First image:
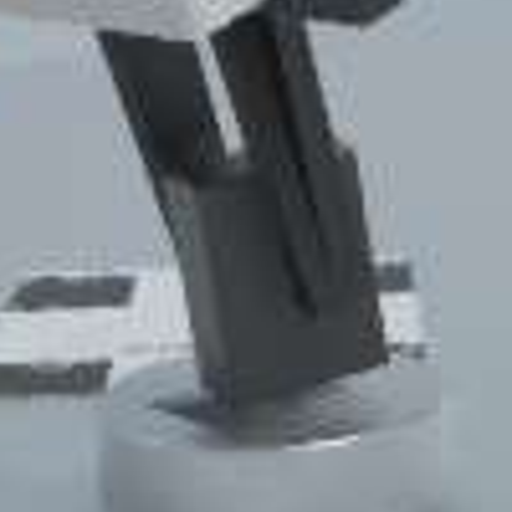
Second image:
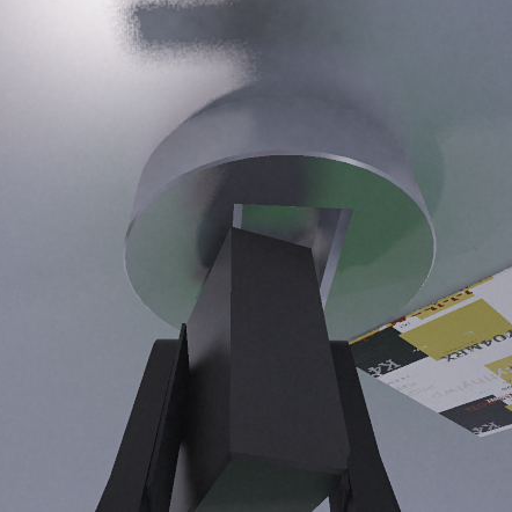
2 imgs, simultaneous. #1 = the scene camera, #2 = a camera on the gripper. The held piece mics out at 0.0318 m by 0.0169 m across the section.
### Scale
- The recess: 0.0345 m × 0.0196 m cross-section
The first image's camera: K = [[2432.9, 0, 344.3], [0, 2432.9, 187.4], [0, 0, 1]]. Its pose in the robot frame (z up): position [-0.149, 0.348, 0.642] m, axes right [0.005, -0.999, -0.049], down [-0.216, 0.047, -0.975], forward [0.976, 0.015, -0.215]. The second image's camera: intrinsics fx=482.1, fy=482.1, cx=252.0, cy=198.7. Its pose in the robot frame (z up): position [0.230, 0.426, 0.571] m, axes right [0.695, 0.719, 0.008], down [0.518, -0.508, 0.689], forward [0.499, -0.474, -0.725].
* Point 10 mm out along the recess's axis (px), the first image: (256, 342)
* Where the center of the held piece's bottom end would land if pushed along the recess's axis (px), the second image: (243, 272)
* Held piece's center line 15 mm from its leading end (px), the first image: (282, 302)
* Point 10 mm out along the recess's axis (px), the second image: (286, 307)
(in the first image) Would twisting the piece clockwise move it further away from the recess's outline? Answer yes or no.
Yes
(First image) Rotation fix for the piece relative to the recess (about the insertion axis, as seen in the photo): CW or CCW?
CCW
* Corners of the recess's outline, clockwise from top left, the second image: (242, 210), (343, 214), (315, 314), (235, 311)
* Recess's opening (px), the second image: (283, 268)
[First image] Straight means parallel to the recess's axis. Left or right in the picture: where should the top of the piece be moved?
Right
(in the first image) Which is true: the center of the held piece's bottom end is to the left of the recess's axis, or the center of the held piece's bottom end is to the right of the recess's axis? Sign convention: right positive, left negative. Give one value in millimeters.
6.9
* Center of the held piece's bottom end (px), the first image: (295, 376)
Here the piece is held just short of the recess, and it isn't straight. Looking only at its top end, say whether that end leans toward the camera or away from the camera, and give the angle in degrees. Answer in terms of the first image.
Toward the camera, 4°
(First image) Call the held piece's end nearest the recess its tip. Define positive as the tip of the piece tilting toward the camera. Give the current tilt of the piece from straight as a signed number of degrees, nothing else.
-4
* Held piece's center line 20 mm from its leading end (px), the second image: (245, 371)
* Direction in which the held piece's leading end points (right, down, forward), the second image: [-0.03, -0.59, 0.81]
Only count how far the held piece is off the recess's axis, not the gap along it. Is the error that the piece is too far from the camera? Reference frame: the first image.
No
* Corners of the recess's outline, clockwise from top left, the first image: (156, 404), (295, 363), (361, 382), (221, 425)
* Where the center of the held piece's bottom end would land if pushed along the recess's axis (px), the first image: (296, 399)
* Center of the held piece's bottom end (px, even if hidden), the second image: (243, 289)
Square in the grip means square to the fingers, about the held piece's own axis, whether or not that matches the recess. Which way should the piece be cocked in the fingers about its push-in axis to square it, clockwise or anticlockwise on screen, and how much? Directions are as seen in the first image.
anticlockwise, 21°
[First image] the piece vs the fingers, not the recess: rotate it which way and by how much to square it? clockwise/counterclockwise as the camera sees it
counterclockwise, 21°
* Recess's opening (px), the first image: (259, 393)
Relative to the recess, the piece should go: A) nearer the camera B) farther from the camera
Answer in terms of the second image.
A
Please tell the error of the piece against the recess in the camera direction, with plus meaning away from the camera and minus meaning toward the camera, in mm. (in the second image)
+1.0 mm
